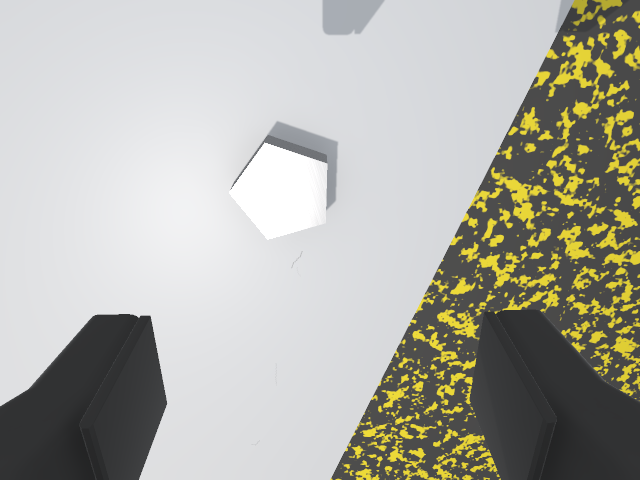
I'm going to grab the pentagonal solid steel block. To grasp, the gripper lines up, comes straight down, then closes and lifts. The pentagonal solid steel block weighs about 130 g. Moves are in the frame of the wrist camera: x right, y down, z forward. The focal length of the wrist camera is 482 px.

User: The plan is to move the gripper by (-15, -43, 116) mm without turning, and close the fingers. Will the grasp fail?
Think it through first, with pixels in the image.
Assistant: Open fingertips: (212, 194) and (354, 193)
Their height above the table: 9 mm
Way in: clear.
The fingers overlap it by 5 mm from their tips.
Width at the pads: 41 mm
Once gripped, the pads press on it head-on.
Weight: about 130 g
Center of mass: (283, 188), 2 mm horizontally from the middle of where it's gripped
The pads can hold that.
Answer: No

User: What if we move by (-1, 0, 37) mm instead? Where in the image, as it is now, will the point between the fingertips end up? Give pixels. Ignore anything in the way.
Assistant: (314, 325)

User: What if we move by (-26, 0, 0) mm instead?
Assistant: (187, 358)

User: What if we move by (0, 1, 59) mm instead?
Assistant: (318, 317)

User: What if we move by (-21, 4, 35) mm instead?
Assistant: (240, 340)
